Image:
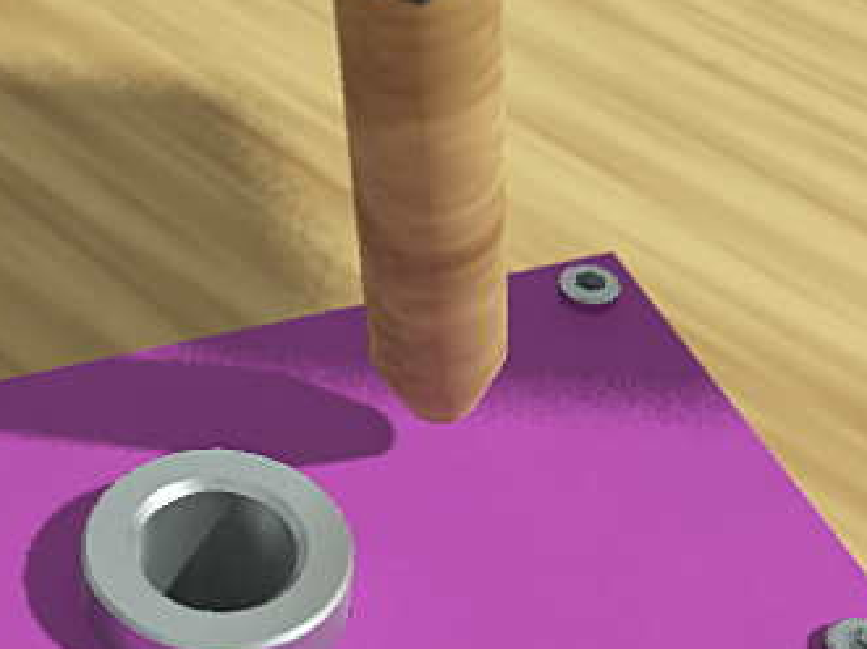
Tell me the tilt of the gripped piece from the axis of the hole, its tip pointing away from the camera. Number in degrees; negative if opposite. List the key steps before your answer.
If it were straight, the gripped piece would be seen about 47° from end-on
It's seen about 37° from end-on
Its top leans 47 - 37 = 10° towards the camera, so its tip points away from the camera
Answer: 10
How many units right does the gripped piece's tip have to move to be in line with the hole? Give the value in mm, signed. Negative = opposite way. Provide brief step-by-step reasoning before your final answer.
Tip at (440, 393), hole at (217, 542)
Gap along the axis ≈ 0.8 mm
Pushed straight in, it lands at (439, 400)
Its miss has a component of 207.7 px right
Scale that way ≈ 12.82 px/mm
Offset = 207.7 / 12.82 = 16.2 mm
Answer: -16.2
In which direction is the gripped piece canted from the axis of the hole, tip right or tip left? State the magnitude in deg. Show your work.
Tip at (440, 393)
30 mm back along its center line: (425, 136)
If it were straight, that would be at (485, 87)
The difference has a component of 57.0 px left
At about 14.52 px/mm, that's 57.0 / 14.52 = 3.9 mm
Its top leans asin(3.9 / 30) = 7° that way, so its tip points right
Answer: right, 7°
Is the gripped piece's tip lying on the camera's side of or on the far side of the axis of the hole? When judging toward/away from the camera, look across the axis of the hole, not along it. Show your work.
Tip at (440, 393), hole at (217, 542)
Gap along the axis ≈ 0.8 mm
Pushed straight in, it lands at (439, 400)
Its miss has a component of 163.9 px away from the camera
Scale that way ≈ 9.07 px/mm
Offset = 163.9 / 9.07 = 18.1 mm
Answer: far side
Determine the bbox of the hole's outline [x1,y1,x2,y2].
[136, 484, 298, 604]
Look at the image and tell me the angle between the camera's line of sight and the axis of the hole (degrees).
42°
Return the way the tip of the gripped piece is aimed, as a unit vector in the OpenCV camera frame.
[0.19, 0.62, 0.76]
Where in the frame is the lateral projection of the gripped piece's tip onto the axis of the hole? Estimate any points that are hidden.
(217, 535)
